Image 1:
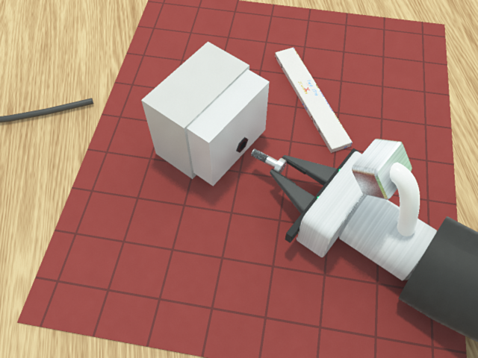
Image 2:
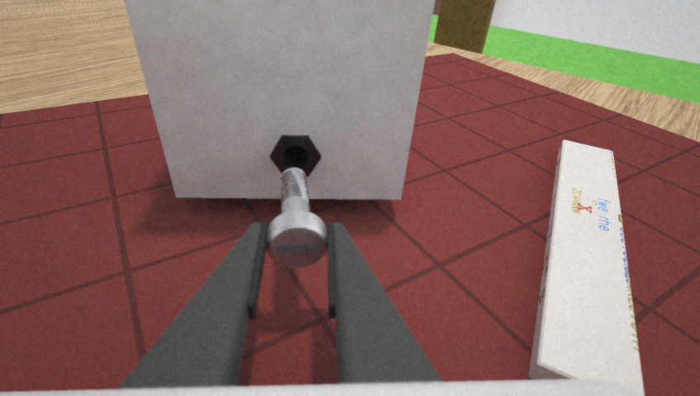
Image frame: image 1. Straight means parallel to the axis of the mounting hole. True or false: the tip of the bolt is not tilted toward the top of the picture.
True
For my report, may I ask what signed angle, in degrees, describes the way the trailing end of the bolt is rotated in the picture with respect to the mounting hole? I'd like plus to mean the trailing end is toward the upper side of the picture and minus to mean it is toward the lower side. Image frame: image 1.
+5°
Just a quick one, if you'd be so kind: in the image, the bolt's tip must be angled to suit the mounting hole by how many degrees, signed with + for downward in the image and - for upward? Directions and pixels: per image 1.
-5°
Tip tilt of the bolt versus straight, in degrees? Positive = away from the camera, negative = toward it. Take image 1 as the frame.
-2°
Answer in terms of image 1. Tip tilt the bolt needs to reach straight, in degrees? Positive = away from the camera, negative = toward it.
+2°
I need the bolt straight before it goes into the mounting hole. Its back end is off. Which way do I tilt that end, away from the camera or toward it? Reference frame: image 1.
Toward the camera.
